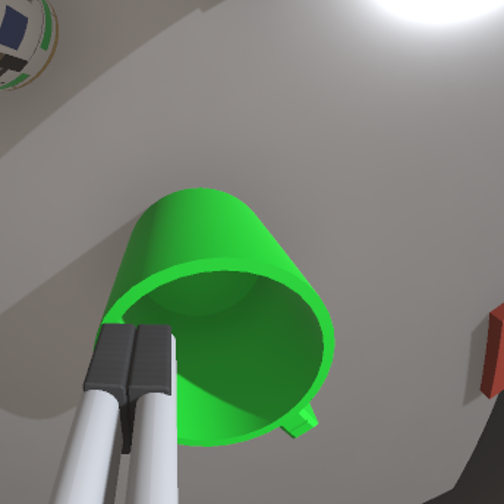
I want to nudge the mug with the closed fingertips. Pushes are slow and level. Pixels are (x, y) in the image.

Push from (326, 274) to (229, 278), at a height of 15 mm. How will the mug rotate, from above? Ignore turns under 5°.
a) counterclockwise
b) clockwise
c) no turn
c
